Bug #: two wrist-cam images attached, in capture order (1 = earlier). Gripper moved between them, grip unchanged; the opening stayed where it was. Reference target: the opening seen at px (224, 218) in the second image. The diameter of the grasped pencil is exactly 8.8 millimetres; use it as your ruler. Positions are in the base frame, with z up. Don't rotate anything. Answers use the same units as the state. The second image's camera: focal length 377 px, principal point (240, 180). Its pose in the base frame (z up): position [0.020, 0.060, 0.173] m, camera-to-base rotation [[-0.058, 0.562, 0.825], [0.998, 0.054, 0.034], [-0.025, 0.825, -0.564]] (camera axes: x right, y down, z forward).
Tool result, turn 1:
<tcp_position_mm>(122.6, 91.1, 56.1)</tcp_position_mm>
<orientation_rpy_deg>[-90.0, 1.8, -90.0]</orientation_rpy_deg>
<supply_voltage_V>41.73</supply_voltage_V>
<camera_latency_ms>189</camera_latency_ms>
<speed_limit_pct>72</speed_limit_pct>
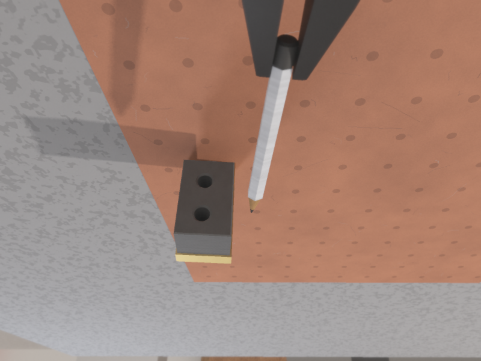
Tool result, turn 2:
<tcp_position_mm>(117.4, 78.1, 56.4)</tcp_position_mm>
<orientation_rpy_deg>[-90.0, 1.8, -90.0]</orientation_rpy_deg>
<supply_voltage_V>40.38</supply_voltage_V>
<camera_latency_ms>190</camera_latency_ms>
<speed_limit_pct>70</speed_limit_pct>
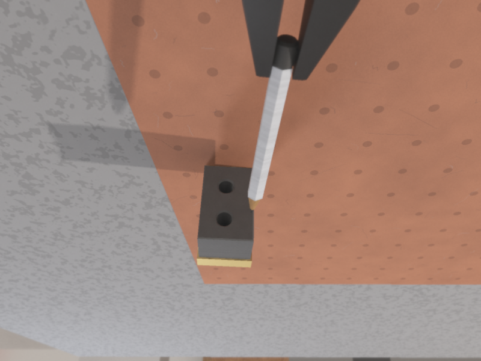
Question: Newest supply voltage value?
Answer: 40.38 V
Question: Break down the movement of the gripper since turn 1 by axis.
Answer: (-5.2, -13.0, 0.3)
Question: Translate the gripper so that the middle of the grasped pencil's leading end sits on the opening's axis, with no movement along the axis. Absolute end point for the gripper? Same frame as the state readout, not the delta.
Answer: (117.4, 63.1, 54.3)
